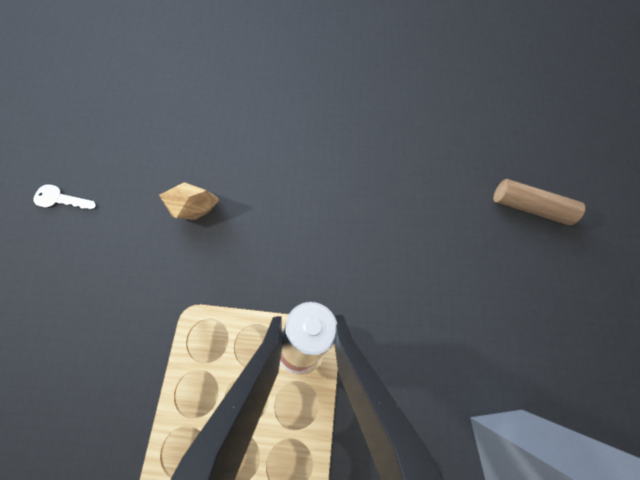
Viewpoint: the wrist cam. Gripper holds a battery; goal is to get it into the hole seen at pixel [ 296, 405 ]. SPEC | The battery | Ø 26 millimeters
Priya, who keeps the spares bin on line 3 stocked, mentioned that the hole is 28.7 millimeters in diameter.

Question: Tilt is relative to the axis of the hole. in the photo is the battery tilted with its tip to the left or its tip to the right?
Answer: left

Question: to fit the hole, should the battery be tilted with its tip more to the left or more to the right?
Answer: right

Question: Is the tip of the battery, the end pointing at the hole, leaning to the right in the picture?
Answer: No

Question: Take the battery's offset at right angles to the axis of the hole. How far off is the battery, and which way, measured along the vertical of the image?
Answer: 33.6 mm toward the top

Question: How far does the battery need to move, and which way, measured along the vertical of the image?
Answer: 33.6 mm toward the bottom

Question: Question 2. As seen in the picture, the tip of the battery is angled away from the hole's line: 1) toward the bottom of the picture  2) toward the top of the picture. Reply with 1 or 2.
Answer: 1

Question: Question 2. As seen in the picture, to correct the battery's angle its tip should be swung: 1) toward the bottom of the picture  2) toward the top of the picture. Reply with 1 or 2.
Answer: 2
